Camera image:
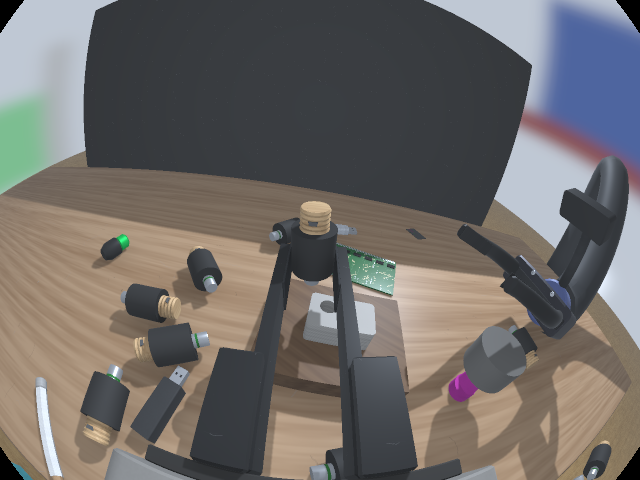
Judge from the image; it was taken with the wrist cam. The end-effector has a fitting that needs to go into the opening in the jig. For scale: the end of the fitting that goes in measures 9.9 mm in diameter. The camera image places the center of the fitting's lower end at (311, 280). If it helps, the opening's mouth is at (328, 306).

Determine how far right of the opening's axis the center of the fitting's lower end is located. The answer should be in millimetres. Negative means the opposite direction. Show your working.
Tip at (311, 280), opening at (328, 306)
Gap along the axis ≈ 12.4 mm
Pushed straight in, it lands at (308, 294)
Its miss has a component of 22.3 px left
Scale that way ≈ 1.49 px/mm
Offset = 22.3 / 1.49 = 15.0 mm
Answer: -15.0

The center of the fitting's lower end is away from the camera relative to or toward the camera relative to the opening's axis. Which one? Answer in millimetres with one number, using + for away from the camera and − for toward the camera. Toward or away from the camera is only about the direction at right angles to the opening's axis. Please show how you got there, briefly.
Tip at (311, 280), opening at (328, 306)
Gap along the axis ≈ 12.4 mm
Pushed straight in, it lands at (308, 294)
Its miss has a component of 7.1 px away from the camera
Scale that way ≈ 1.05 px/mm
Offset = 7.1 / 1.05 = 6.8 mm
Answer: 6.8

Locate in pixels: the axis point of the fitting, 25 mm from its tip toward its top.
(313, 248)

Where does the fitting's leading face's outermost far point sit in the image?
(313, 276)

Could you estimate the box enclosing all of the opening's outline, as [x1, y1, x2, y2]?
[320, 300, 336, 313]

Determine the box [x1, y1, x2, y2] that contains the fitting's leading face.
[304, 276, 318, 285]

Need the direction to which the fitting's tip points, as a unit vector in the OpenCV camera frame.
[-0.06, 0.85, 0.52]

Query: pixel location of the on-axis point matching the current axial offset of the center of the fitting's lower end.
(332, 293)
